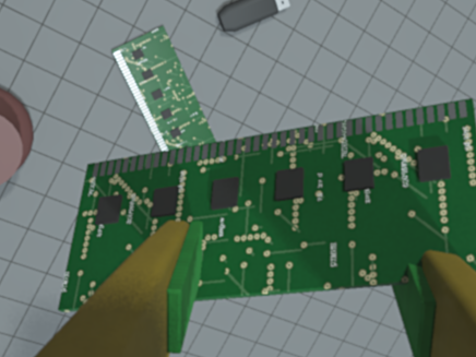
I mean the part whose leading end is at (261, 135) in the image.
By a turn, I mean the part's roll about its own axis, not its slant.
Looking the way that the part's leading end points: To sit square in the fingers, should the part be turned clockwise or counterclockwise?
clockwise

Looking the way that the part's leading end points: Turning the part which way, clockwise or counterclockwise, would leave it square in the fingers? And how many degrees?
clockwise, 23°
